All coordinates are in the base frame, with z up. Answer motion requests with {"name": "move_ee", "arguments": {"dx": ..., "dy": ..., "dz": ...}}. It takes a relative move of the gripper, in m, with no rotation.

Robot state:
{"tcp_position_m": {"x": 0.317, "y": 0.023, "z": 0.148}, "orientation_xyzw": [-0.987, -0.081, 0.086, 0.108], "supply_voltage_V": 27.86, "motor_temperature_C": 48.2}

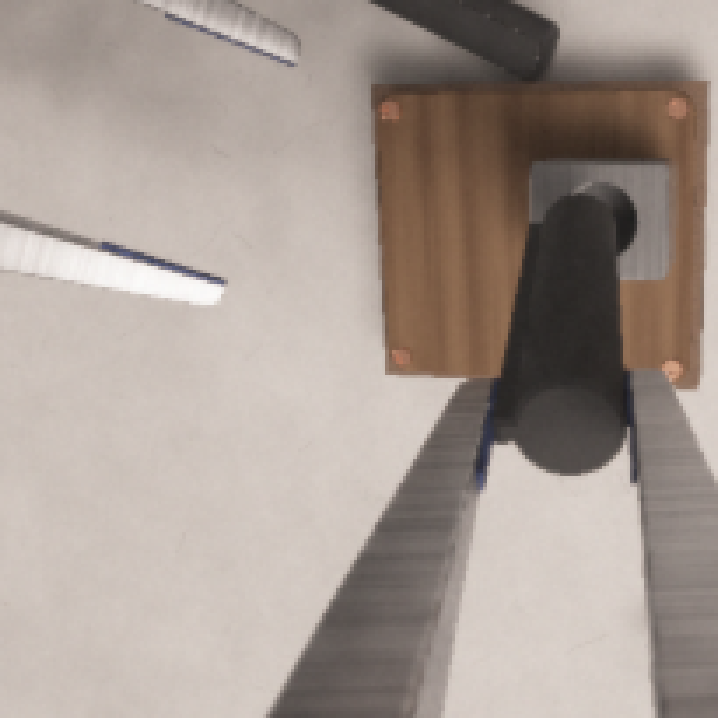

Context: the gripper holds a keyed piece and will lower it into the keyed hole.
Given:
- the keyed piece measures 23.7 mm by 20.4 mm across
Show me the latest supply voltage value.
27.86 V
